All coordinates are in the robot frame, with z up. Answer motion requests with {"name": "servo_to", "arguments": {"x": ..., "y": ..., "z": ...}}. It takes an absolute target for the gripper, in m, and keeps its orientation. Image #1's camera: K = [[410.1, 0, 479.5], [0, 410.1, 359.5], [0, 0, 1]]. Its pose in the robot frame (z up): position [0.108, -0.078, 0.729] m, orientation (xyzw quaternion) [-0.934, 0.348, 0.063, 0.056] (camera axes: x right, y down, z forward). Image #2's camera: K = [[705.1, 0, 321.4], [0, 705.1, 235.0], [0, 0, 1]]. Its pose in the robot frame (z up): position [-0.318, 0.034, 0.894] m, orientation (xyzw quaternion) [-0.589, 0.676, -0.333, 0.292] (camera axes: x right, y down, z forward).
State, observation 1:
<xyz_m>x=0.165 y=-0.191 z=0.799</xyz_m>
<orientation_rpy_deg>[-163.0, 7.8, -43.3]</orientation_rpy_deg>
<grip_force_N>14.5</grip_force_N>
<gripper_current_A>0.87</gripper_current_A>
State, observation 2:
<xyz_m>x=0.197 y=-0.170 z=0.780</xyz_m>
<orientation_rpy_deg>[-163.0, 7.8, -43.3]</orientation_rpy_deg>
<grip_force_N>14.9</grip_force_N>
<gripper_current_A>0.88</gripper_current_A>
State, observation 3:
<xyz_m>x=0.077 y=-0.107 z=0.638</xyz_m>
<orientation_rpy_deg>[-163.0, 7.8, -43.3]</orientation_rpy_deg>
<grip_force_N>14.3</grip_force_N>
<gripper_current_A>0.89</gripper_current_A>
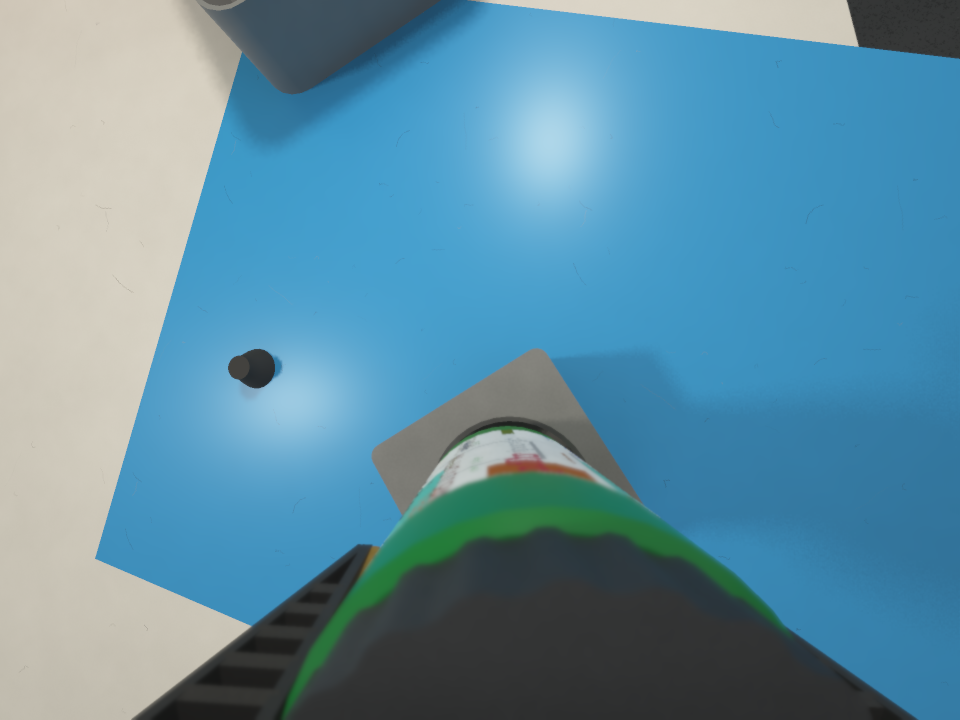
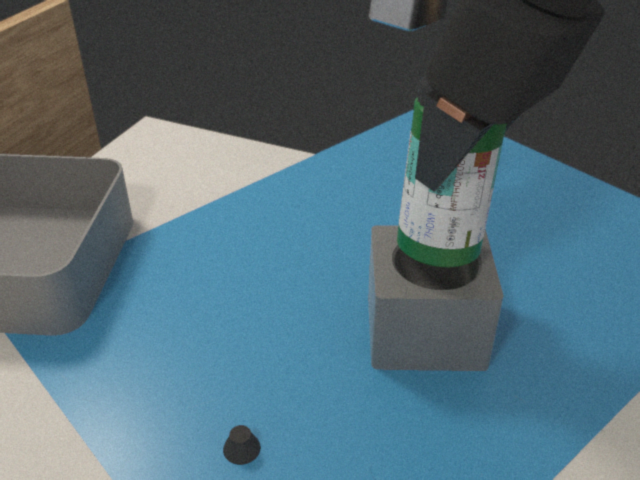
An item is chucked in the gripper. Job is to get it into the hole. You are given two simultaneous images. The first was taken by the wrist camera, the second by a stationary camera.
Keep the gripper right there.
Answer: {"name": "servo_to", "arguments": {"x": 0.077, "y": -0.107, "z": 0.638}}
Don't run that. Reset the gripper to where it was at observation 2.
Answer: {"name": "servo_to", "arguments": {"x": 0.197, "y": -0.170, "z": 0.780}}
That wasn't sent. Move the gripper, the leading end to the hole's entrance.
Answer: {"name": "servo_to", "arguments": {"x": 0.077, "y": -0.107, "z": 0.625}}
